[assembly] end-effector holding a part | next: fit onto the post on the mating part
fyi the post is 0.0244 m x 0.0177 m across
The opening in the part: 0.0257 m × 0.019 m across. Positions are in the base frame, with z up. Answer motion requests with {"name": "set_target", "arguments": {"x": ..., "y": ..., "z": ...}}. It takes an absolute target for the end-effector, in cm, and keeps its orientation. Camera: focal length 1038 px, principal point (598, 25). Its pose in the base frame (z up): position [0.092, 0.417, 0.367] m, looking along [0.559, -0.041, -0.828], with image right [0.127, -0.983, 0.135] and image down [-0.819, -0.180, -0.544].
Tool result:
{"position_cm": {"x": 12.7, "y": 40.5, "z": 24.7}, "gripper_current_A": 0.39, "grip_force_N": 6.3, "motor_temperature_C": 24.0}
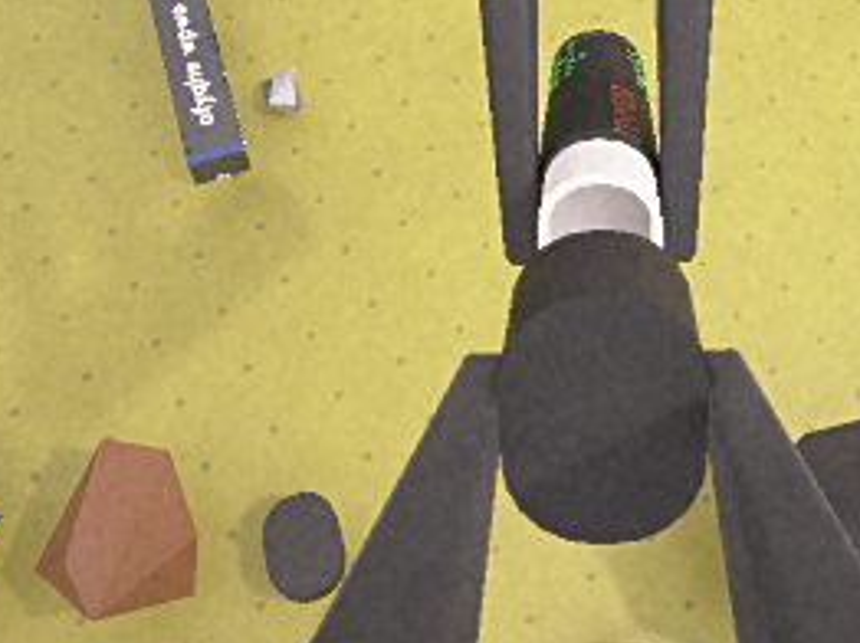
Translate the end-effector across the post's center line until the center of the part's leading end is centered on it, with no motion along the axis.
{"name": "set_target", "arguments": {"x": 12.7, "y": 40.5, "z": 24.7}}
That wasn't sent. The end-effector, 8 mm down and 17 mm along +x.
{"name": "set_target", "arguments": {"x": 14.4, "y": 40.5, "z": 23.9}}
